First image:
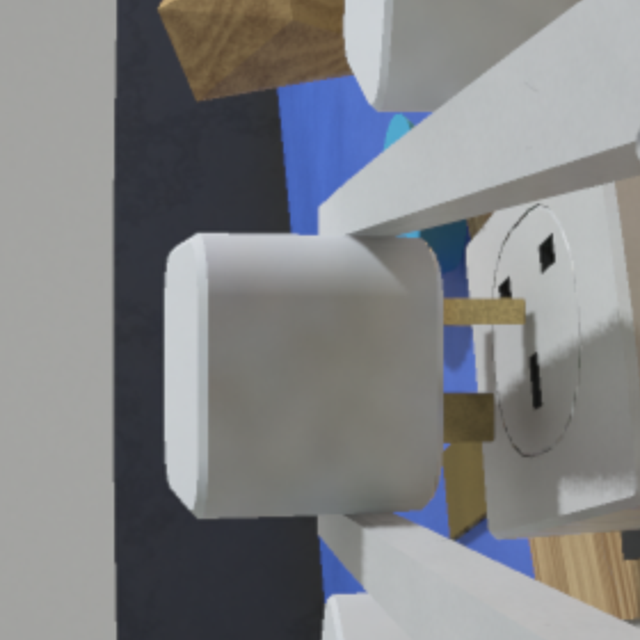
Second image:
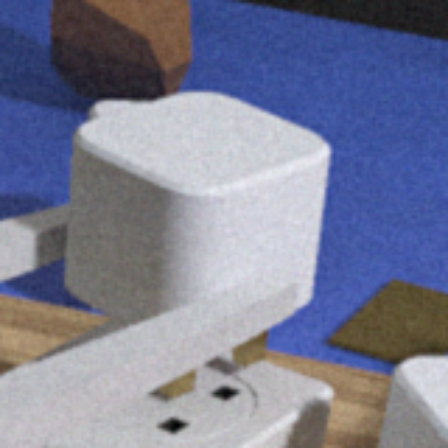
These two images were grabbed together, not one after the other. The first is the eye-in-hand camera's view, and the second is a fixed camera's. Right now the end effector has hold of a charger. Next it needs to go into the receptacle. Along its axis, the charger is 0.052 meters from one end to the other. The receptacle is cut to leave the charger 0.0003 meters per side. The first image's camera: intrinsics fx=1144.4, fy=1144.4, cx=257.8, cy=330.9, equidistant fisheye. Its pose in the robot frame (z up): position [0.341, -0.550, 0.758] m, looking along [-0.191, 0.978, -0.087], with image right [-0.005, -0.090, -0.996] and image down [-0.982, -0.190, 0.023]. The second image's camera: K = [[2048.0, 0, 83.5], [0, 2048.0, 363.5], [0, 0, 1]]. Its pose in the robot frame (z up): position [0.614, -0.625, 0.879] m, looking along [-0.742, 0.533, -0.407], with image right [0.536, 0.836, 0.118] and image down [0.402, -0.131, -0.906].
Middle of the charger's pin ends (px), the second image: [181, 359]
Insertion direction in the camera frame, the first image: [1.00, -0.02, 0.09]
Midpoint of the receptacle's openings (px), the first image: [530, 333]
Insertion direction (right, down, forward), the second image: [-0.12, 0.91, 0.41]
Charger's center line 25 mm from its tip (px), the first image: [345, 372]
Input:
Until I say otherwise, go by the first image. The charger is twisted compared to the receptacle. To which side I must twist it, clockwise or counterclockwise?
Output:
Counterclockwise
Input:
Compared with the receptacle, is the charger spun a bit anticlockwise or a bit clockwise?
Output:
clockwise
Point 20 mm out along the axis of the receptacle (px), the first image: [405, 336]
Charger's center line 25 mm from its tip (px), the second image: [191, 254]
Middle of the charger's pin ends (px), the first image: [491, 370]
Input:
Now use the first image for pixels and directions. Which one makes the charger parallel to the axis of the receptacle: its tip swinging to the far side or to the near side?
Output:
Near side
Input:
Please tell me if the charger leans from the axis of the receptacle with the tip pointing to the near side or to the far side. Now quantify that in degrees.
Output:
6° to the far side
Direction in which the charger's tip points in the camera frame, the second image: [-0.06, 0.87, 0.49]
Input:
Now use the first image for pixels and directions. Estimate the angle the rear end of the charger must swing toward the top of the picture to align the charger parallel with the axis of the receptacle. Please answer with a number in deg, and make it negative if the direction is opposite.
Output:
-1
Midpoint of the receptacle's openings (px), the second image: [160, 394]
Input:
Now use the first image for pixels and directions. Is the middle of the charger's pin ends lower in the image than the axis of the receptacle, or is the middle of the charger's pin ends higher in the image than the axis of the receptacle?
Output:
Lower
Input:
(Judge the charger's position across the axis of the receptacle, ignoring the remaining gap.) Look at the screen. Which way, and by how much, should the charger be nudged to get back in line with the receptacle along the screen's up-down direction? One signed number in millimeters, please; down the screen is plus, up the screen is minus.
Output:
-6 mm
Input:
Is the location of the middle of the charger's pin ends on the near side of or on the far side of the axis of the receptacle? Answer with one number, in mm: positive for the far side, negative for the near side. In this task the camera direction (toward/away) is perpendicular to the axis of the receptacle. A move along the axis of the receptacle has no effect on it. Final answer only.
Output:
12
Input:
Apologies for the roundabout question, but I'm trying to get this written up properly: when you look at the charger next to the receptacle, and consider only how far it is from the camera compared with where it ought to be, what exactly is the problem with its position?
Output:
It's too far from the camera
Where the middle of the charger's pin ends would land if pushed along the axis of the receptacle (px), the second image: [179, 371]
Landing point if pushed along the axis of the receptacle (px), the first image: [508, 370]
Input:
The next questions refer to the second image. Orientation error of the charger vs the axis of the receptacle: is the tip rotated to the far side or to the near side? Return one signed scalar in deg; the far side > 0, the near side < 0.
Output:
5
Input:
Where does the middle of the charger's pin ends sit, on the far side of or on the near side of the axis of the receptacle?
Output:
Far side
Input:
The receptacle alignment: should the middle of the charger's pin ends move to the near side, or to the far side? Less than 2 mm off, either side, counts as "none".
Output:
Near side
